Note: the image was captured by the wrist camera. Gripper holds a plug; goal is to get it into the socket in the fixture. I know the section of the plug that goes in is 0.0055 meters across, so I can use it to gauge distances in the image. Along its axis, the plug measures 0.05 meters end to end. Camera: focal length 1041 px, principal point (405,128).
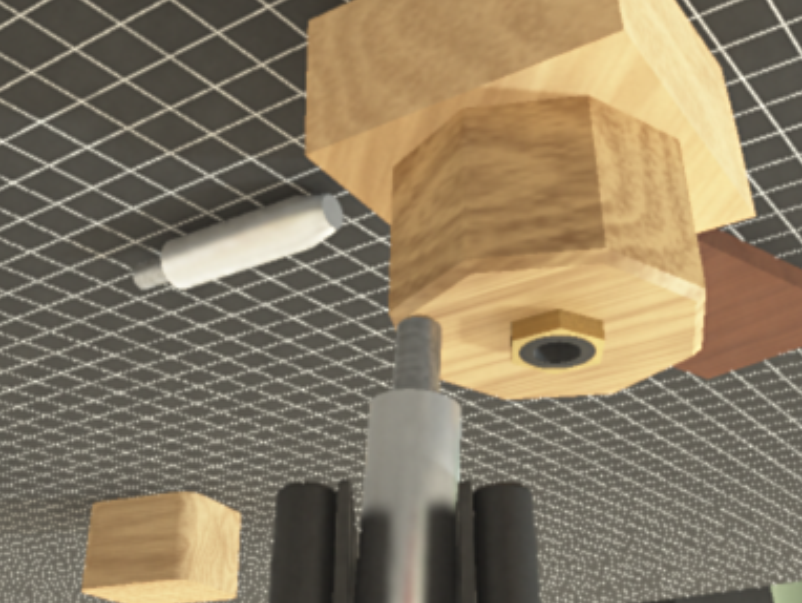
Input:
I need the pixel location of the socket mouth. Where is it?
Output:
(557,352)
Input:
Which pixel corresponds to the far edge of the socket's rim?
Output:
(556,362)
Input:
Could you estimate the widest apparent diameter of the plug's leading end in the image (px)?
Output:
31
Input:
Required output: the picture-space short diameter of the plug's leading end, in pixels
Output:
14
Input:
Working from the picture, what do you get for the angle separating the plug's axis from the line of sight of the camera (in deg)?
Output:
63.0
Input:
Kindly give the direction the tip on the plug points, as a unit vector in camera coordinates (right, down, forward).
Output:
[0.06, -0.79, 0.61]
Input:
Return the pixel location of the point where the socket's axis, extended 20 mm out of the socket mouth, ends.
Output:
(569,510)
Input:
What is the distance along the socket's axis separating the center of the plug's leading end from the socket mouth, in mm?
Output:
0
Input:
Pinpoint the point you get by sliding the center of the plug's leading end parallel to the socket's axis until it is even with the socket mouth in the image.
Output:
(419,320)
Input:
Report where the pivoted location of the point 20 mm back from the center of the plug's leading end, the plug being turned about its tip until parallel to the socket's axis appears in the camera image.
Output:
(418,486)
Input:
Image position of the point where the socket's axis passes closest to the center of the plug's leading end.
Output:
(557,354)
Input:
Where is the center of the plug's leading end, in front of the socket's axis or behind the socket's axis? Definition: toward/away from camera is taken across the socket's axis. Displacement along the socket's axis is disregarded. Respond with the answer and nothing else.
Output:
In front
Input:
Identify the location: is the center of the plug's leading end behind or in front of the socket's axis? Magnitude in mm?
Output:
10 mm in front
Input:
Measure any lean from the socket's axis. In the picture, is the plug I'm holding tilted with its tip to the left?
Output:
No
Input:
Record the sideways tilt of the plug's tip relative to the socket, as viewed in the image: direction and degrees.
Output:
Right, 2.2°
